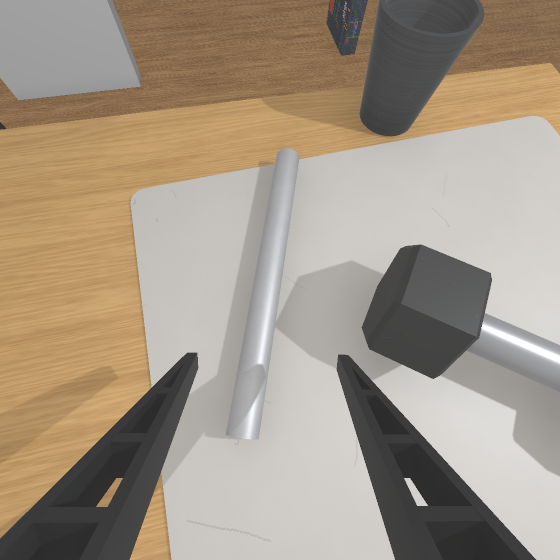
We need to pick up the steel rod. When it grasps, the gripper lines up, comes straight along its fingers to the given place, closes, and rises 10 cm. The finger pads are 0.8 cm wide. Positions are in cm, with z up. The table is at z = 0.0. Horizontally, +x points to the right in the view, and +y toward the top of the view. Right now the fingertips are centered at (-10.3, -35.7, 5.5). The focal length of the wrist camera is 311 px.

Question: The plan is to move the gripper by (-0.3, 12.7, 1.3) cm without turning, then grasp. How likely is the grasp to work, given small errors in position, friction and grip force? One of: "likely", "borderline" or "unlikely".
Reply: unlikely

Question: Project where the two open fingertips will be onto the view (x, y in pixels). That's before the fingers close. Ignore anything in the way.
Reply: (209, 133) and (321, 137)

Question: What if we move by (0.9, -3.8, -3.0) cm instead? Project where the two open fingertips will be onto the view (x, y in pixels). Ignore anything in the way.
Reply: (220, 445) and (347, 445)

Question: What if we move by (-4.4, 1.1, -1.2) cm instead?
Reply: (117, 341) and (246, 343)

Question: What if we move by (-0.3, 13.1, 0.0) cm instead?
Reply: (213, 144) and (317, 148)

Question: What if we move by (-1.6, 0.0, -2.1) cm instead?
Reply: (174, 365) and (298, 367)

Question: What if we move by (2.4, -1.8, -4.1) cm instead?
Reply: (252, 403) and (365, 404)

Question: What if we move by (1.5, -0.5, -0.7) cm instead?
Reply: (232, 372) and (366, 374)

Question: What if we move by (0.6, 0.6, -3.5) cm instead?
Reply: (222, 358) and (335, 359)
